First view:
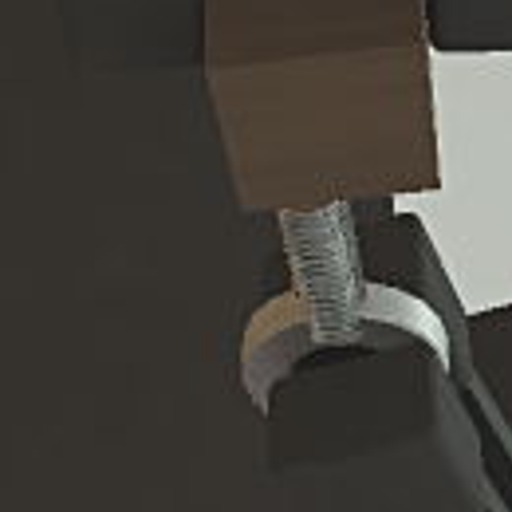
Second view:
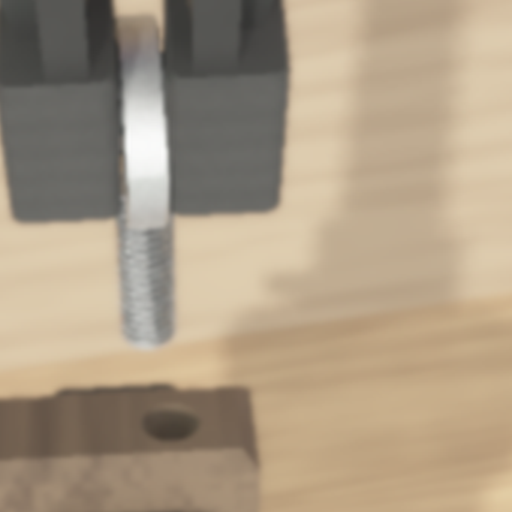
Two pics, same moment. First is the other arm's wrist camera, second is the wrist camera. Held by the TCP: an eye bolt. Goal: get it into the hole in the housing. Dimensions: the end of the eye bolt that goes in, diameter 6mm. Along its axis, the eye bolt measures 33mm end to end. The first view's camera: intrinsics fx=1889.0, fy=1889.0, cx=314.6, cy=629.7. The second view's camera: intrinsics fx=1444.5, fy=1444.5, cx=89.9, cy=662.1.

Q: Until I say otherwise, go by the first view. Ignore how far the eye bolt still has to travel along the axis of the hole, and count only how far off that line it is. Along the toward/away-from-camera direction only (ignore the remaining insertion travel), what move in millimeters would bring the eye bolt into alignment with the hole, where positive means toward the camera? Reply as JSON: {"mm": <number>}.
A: {"mm": 2.4}
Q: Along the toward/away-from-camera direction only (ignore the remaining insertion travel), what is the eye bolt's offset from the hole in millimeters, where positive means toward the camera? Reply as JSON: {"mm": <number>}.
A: {"mm": -2.4}
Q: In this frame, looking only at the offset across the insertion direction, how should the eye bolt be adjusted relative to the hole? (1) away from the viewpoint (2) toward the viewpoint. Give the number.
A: 2
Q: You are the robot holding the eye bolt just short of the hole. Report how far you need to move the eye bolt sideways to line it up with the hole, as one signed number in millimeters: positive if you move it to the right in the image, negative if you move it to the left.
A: +3.6 mm
